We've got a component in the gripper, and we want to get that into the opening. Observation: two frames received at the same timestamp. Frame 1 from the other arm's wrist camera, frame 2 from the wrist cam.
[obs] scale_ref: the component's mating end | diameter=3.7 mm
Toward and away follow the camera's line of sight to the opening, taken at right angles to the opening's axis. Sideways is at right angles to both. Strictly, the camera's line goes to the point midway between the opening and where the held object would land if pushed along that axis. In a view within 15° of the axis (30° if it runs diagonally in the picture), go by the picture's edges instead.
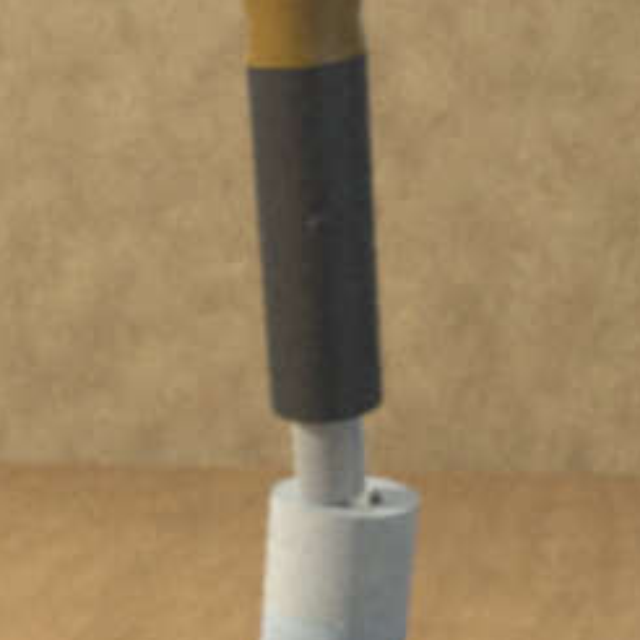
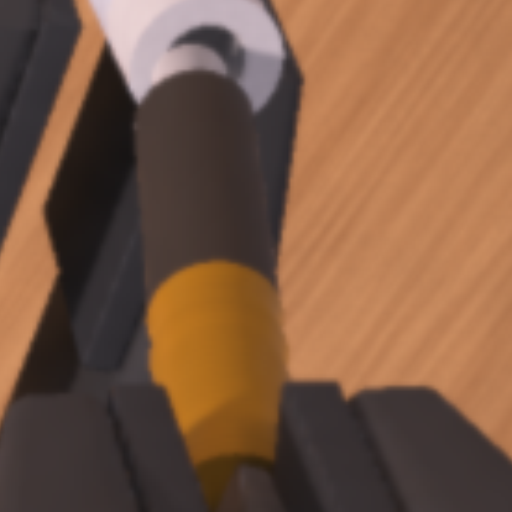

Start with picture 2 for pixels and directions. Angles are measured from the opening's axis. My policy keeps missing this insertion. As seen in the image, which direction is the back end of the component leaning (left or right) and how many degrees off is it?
Left, 9 degrees
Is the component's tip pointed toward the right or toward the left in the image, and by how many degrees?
Toward the right, 9°
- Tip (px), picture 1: (331, 490)
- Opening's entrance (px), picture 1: (345, 495)
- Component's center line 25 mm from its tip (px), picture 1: (304, 18)
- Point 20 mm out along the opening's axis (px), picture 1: (375, 119)
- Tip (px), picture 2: (189, 75)
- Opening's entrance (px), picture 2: (206, 64)
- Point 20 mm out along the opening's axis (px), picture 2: (303, 248)
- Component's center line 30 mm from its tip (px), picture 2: (224, 403)
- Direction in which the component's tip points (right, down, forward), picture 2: [0.10, -0.55, 0.83]
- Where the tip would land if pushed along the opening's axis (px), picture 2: (187, 71)
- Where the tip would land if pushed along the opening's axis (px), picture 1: (331, 498)
